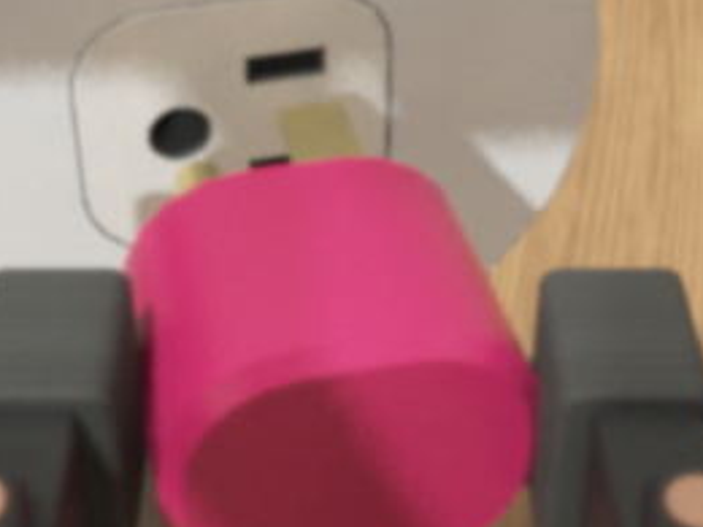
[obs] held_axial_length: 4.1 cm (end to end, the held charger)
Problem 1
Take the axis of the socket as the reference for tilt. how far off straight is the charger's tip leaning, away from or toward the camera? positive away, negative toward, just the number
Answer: +2°
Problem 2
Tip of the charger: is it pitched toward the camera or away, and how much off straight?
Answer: Away, 2°
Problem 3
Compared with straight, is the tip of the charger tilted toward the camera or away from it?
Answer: The tip is tilted 2° away from the camera.
